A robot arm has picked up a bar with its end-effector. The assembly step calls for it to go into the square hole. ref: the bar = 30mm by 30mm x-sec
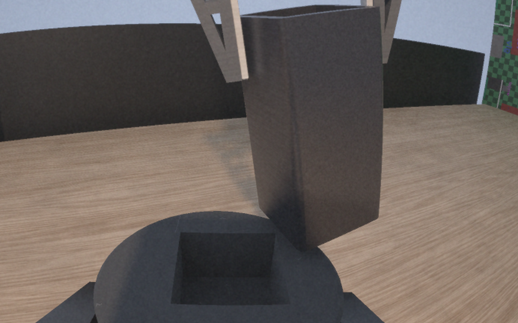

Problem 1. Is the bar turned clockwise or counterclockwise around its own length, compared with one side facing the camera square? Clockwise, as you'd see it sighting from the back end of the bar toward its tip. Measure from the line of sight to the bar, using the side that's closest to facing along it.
Counterclockwise
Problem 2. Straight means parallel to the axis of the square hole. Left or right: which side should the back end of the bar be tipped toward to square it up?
Right
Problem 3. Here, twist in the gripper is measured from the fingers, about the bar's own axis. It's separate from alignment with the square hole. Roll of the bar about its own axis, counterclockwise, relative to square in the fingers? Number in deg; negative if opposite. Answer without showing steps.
20
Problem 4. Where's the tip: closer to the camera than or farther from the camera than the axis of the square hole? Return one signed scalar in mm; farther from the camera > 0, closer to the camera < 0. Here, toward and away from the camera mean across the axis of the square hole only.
23.8
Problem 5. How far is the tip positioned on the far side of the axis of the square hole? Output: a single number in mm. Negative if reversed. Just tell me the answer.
23.8
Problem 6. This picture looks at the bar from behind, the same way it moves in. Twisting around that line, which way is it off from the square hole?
Counterclockwise.
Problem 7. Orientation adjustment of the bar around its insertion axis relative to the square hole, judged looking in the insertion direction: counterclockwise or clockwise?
clockwise
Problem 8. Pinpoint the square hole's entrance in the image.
[229, 265]
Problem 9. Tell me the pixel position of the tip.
[317, 211]
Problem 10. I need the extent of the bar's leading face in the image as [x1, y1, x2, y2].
[256, 178, 381, 253]
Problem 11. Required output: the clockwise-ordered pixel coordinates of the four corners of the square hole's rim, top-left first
[180, 232], [275, 233], [290, 304], [170, 303]
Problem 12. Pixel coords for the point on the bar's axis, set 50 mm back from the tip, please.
[307, 57]
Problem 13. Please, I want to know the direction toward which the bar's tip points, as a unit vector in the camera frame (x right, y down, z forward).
[0.15, 0.90, 0.42]
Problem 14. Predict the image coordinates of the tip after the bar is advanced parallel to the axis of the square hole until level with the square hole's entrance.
[314, 227]
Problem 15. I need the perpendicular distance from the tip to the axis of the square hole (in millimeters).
34.1 mm
